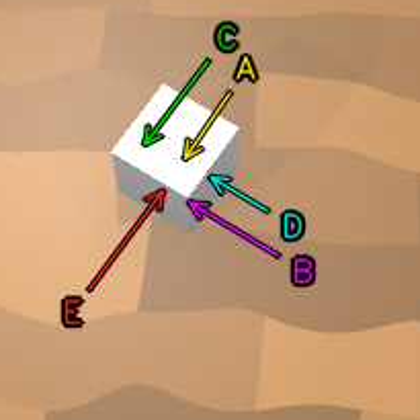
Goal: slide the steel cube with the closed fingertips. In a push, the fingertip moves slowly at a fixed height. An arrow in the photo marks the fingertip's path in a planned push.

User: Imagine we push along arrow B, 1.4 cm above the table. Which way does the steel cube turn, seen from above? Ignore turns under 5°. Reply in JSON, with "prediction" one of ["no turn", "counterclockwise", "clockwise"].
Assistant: {"prediction": "clockwise"}
